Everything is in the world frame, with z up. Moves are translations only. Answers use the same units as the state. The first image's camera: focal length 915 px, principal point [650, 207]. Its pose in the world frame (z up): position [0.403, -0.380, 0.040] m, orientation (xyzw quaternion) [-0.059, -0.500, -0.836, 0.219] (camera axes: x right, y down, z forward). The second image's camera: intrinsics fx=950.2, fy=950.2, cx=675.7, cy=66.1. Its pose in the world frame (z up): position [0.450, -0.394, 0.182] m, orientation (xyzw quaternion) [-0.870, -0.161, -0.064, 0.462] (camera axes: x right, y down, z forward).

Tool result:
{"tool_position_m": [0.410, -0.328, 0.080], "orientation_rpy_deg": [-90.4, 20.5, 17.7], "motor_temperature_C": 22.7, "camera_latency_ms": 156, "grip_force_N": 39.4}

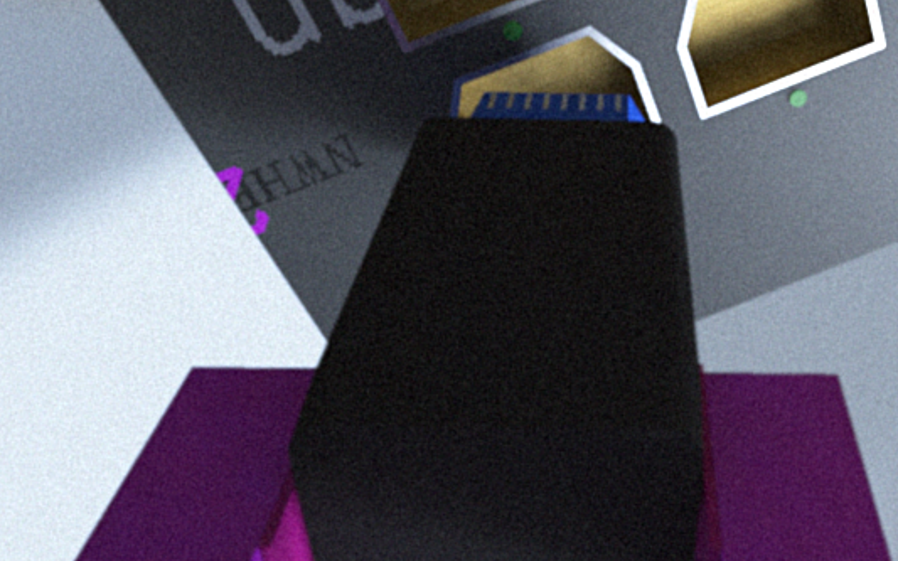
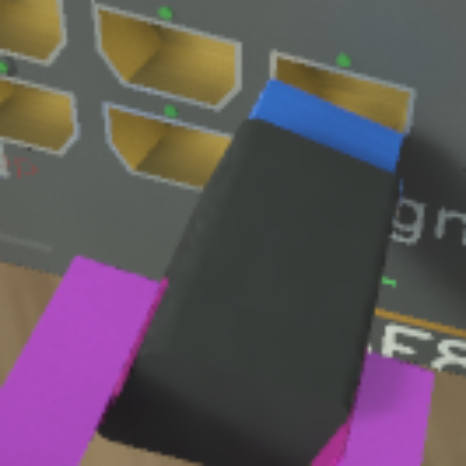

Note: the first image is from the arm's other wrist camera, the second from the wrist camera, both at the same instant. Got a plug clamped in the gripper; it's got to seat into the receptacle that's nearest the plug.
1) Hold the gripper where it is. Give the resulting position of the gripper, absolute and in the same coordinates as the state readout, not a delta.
[0.410, -0.328, 0.080]
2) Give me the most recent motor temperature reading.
22.7 C
